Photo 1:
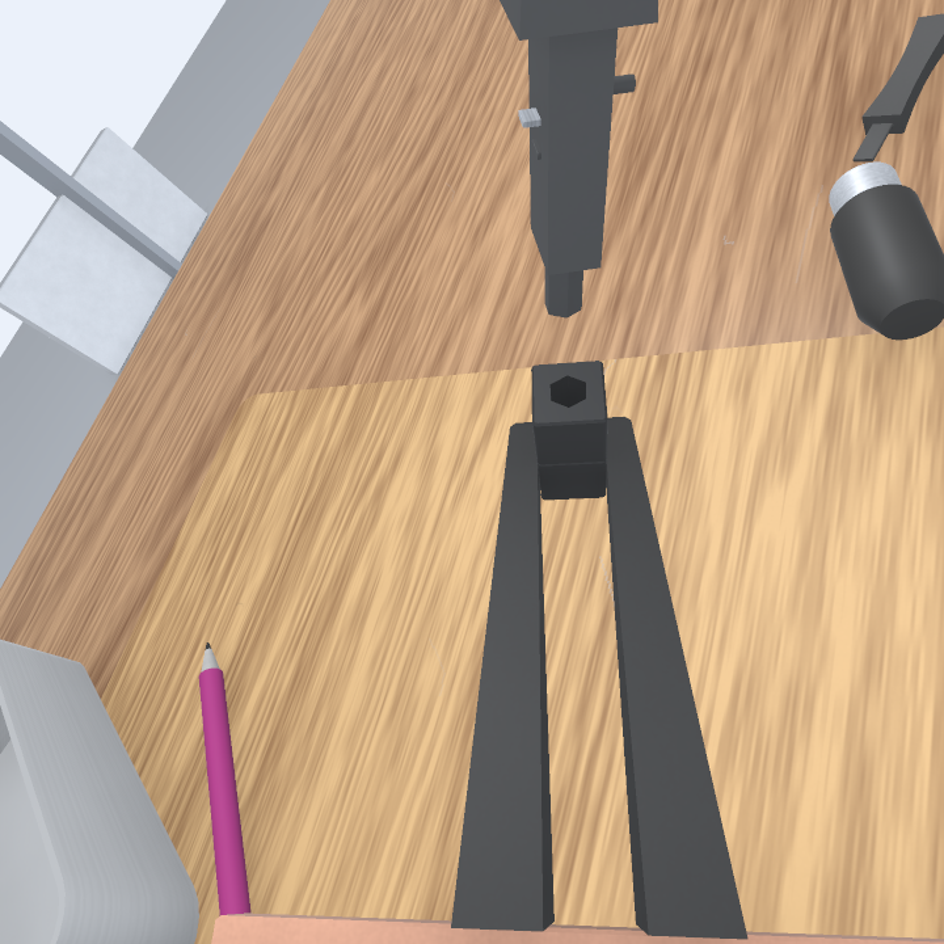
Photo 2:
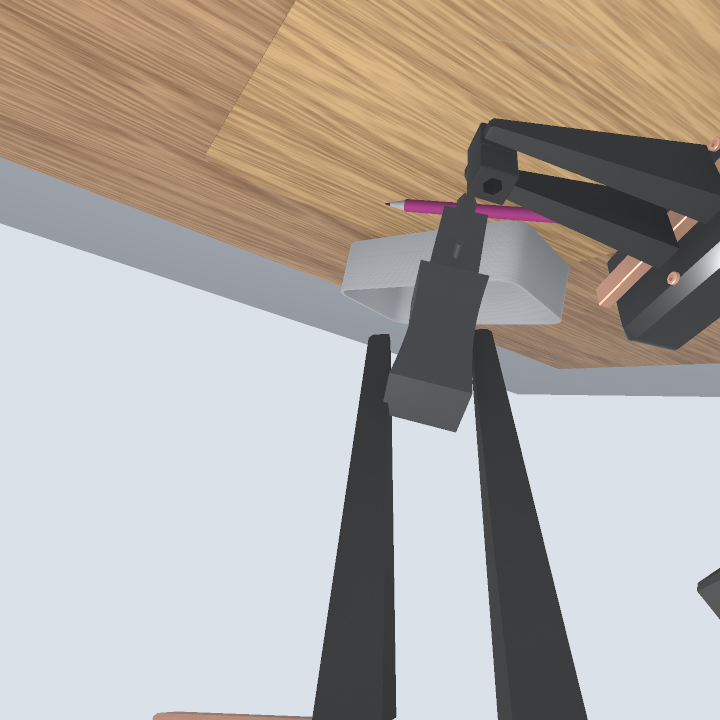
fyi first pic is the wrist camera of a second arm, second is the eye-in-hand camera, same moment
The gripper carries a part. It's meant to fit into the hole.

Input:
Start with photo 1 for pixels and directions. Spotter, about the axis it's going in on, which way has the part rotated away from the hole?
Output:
Counterclockwise
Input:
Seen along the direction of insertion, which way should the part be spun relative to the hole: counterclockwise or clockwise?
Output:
It should be spun clockwise.
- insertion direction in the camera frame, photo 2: [0.12, -0.81, 0.57]
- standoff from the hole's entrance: 10.9 mm
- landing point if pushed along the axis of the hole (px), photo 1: (565, 352)
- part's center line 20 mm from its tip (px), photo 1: (565, 188)
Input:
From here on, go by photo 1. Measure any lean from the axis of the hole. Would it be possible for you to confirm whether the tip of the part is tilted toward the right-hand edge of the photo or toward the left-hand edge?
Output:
It is tilted toward the left-hand edge.
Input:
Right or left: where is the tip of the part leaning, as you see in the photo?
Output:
left
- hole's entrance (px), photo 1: (568, 391)
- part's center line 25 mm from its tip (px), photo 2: (457, 249)
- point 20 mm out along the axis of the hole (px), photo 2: (493, 227)
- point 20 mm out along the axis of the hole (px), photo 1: (563, 304)
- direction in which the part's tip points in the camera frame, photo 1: [0.07, 0.65, 0.75]
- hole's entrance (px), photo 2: (492, 186)
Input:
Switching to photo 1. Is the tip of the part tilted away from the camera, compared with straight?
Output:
No
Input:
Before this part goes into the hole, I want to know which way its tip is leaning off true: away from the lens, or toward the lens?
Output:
Toward the lens
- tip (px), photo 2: (467, 201)
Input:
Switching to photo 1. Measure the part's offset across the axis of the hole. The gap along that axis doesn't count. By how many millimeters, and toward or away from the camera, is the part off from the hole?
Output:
8.6 mm away from the camera.
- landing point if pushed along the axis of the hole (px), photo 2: (467, 179)
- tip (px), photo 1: (562, 307)
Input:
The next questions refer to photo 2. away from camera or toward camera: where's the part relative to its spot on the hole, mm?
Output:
toward camera, 3.5 mm
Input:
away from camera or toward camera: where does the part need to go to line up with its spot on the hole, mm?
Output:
away from camera, 3.5 mm
